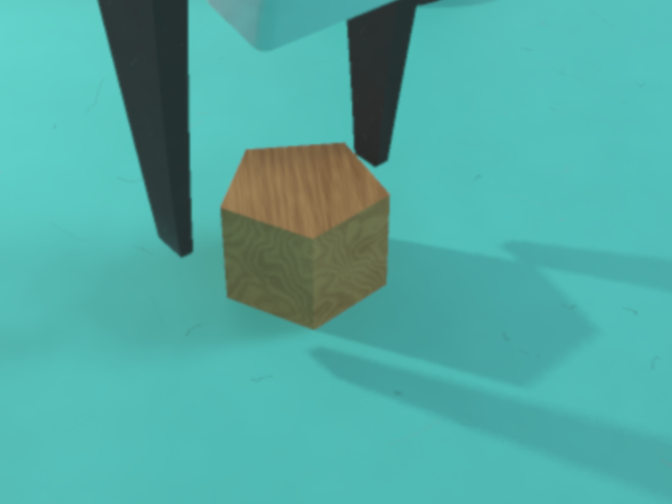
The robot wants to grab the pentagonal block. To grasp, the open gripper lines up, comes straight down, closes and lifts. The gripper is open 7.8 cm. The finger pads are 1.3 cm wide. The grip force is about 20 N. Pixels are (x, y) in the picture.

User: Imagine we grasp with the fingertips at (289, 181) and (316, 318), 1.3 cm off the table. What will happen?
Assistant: It's held firmly, and lifts cleanly.
